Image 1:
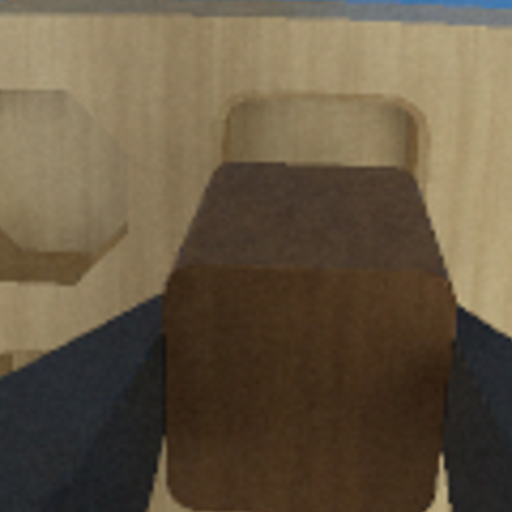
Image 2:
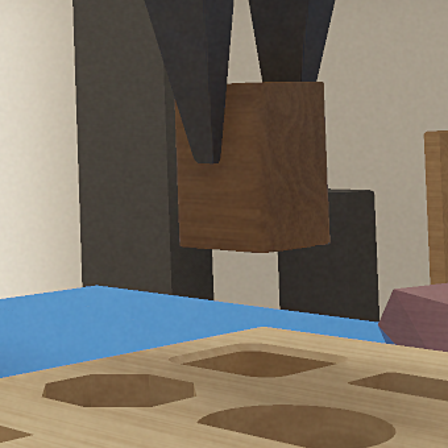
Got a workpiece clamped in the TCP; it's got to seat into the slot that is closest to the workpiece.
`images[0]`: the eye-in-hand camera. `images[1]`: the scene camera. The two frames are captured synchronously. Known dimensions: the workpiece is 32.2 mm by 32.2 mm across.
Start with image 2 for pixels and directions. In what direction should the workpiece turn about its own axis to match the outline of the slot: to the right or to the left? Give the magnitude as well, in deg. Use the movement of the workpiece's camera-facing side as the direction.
0°
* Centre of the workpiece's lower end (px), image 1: [311, 263]
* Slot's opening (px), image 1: [318, 199]
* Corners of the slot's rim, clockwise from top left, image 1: [222, 100], [421, 107], [409, 293], [220, 286]
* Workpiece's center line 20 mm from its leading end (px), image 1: [309, 313]
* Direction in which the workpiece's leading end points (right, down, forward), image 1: [0.07, -0.29, 0.95]
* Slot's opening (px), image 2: [257, 359]
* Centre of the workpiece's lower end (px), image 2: [254, 244]
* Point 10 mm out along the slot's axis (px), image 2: [256, 324]
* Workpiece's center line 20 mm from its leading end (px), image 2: [251, 174]
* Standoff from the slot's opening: 32.8 mm
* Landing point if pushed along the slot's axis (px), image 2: [258, 360]
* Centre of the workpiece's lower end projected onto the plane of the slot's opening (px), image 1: [313, 204]
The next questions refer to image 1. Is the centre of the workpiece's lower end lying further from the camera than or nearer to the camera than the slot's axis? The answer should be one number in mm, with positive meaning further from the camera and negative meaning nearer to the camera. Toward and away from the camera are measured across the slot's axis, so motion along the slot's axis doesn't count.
1.1
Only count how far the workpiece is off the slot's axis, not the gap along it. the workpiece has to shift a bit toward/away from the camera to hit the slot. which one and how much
toward, 1.1 mm
